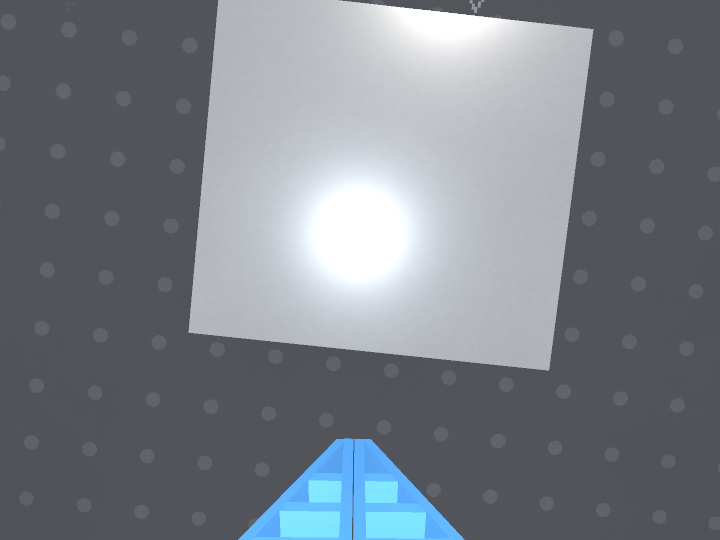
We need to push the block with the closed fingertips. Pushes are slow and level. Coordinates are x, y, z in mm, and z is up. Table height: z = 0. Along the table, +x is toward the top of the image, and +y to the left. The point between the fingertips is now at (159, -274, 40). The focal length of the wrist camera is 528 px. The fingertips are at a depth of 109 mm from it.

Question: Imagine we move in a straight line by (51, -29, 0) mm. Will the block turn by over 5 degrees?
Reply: Yes
